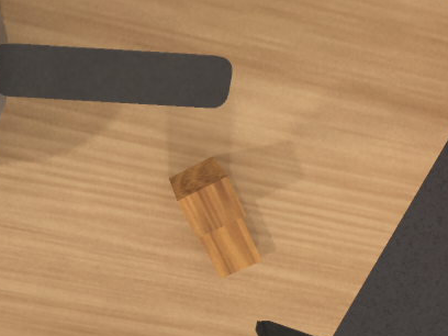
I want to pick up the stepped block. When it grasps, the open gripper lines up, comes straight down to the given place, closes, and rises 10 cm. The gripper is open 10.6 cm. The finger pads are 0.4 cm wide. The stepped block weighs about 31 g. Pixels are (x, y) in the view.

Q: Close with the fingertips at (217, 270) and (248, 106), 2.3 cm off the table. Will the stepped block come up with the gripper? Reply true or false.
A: false
